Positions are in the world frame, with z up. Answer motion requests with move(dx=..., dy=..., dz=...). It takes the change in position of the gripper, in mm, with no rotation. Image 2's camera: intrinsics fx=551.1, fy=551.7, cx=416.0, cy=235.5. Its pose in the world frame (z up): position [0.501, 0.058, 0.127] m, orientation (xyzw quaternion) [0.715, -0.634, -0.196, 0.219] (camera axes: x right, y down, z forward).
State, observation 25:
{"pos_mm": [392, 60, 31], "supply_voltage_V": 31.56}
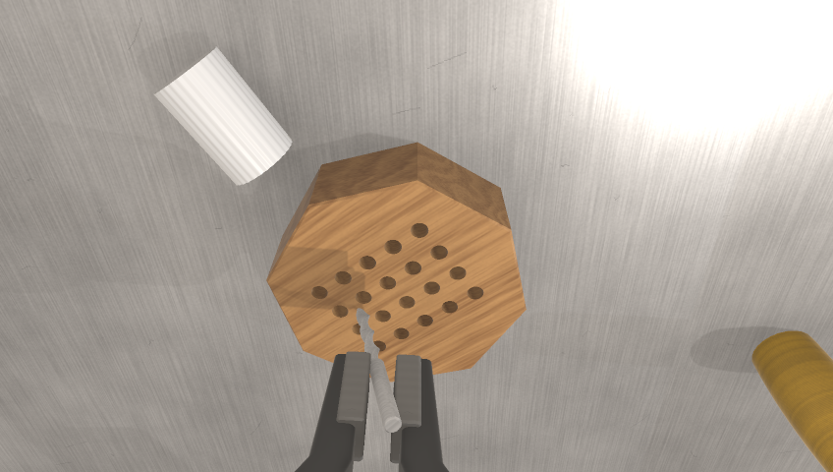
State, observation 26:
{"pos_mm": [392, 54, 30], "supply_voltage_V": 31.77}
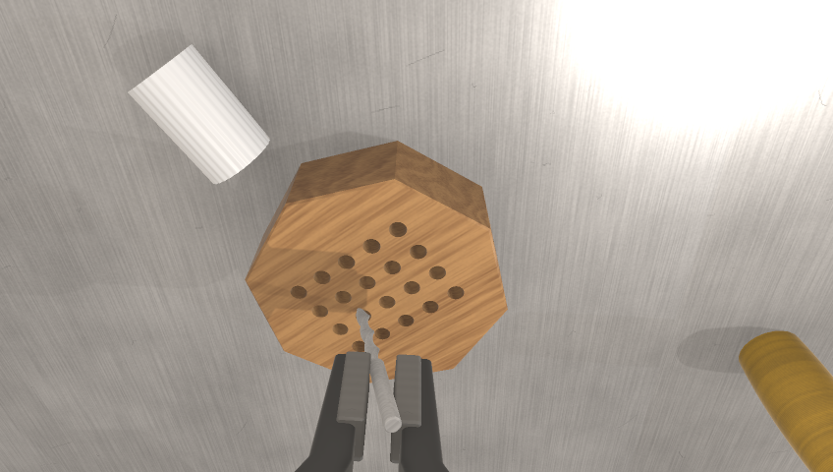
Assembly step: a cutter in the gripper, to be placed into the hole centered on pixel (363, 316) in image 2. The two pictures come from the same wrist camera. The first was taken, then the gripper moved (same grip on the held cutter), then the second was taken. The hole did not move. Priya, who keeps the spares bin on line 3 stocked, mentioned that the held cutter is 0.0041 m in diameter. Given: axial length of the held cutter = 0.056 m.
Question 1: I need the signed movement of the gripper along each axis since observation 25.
[0, -6, -1]
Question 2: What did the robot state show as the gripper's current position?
[392, 54, 30]
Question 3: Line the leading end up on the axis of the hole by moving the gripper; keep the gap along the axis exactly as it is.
move(dx=-2, dy=0, dz=0)
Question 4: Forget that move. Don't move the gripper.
move(dx=0, dy=0, dz=0)
